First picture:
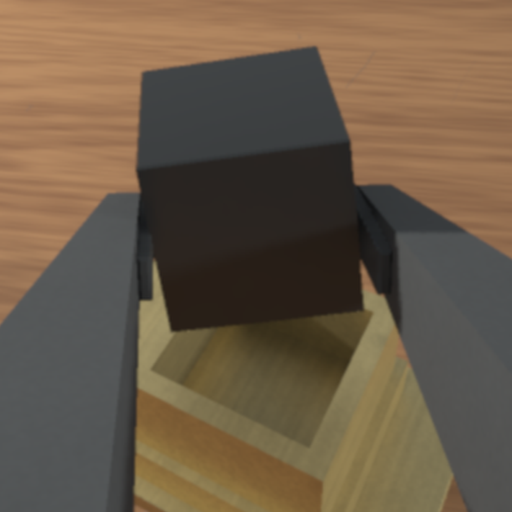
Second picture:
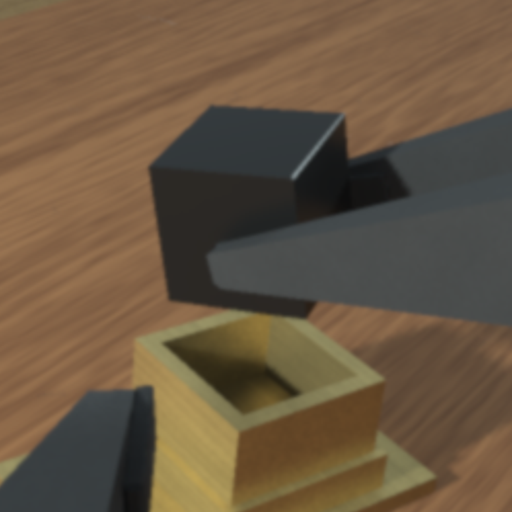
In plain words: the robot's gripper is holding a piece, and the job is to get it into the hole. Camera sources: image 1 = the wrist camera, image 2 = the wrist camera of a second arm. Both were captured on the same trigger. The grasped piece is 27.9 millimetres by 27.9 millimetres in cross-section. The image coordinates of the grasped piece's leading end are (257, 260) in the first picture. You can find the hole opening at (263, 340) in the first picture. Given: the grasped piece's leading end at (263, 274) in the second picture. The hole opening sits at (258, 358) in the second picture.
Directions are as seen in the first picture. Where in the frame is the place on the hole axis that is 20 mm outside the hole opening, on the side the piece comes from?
(263, 262)
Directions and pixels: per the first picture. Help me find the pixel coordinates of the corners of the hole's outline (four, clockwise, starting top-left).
(227, 254), (374, 312), (309, 448), (149, 370)
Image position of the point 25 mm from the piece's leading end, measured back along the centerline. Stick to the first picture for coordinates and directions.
(237, 126)
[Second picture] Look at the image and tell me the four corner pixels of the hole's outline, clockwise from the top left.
(160, 342), (271, 309), (358, 375), (243, 415)
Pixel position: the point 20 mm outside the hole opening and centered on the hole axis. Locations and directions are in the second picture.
(267, 272)
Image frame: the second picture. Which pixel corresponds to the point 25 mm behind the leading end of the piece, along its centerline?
(250, 158)
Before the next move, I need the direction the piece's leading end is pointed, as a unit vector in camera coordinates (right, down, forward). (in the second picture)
[0.13, 0.88, 0.46]
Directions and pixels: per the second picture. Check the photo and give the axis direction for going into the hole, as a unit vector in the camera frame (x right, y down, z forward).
[-0.06, 0.89, 0.45]
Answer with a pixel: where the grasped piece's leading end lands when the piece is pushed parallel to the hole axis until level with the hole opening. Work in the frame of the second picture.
(254, 359)
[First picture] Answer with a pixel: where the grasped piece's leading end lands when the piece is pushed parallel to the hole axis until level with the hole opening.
(258, 338)
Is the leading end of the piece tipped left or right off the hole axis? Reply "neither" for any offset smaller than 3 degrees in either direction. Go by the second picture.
Right
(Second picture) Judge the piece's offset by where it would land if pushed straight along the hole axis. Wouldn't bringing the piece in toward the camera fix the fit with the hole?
No
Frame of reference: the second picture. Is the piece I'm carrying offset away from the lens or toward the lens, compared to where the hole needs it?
It's offset toward the lens.
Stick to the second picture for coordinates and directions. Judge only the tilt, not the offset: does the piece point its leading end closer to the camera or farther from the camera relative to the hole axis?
Farther
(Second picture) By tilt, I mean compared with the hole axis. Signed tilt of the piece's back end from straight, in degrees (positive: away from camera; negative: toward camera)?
-2°
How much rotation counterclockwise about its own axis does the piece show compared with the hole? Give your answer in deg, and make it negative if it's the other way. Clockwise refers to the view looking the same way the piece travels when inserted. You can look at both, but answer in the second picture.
31
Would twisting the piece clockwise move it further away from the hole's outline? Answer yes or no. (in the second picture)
No
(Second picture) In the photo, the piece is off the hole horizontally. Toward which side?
The left side
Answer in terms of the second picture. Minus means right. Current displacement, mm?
0.8 mm
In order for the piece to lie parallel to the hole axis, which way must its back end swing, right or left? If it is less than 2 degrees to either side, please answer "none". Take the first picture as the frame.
Right
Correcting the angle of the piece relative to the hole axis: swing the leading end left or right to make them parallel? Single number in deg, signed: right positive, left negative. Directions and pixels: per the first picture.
-6
